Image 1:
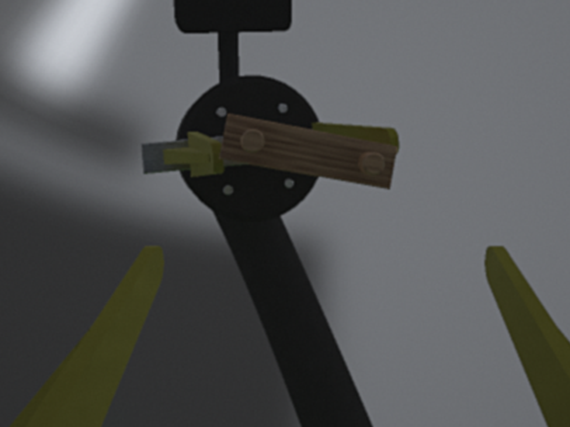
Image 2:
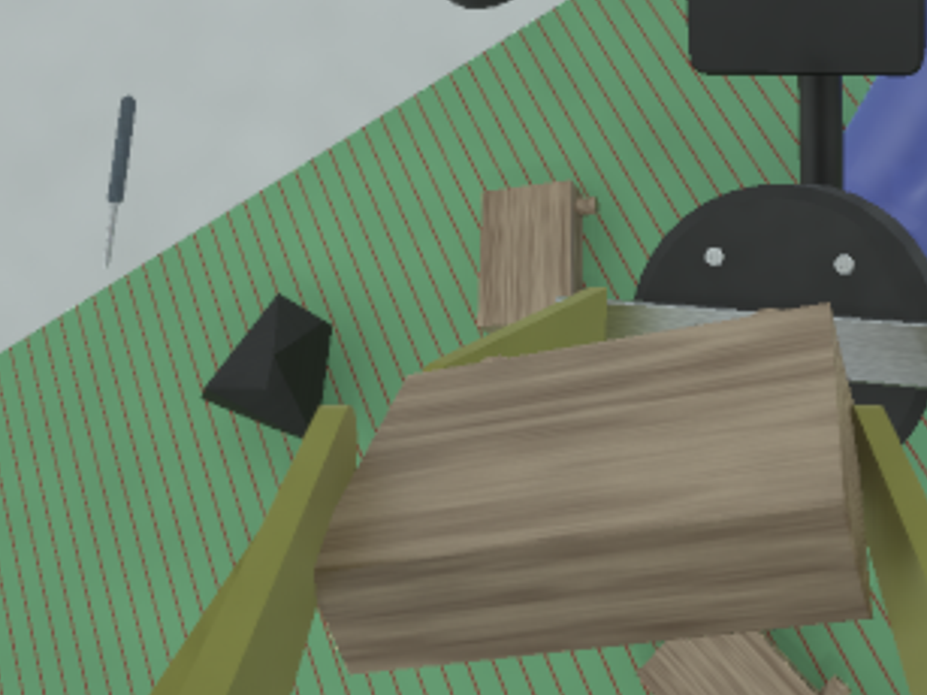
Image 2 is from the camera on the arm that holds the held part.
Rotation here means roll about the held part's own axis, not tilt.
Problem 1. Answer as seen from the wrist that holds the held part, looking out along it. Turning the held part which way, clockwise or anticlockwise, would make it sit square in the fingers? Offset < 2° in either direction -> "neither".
Clockwise

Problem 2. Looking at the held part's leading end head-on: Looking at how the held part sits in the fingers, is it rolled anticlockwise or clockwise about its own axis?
Clockwise

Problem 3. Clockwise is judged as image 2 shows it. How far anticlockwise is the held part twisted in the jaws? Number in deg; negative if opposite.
16
